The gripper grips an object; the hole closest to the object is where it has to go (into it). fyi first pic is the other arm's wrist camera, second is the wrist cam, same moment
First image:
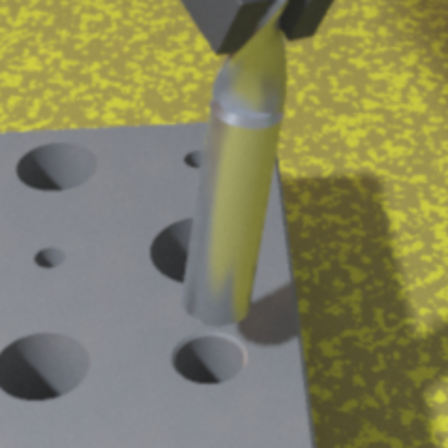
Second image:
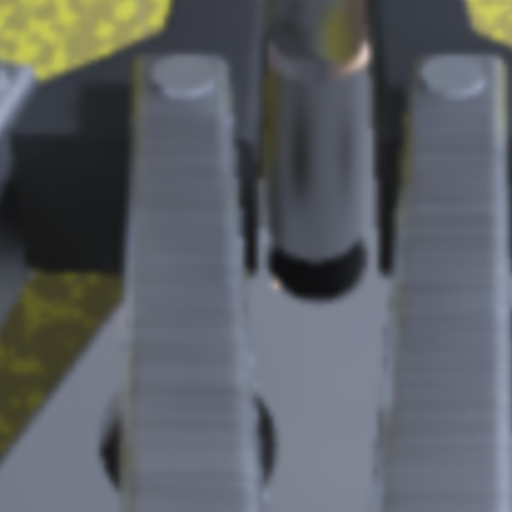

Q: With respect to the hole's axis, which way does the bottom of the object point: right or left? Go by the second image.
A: Right
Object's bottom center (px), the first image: [214, 308]
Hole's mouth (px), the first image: [209, 357]
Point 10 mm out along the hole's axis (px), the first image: [207, 317]
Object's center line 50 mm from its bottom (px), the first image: [251, 80]
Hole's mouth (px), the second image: [314, 255]
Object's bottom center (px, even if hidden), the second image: [315, 220]
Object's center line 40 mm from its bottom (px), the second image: [315, 53]
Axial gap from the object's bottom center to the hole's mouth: 11.5 mm
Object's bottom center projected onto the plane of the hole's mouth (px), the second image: [302, 254]
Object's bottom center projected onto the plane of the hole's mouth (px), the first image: [216, 353]
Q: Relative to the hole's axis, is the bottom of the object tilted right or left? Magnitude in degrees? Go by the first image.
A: Left, 9 deg
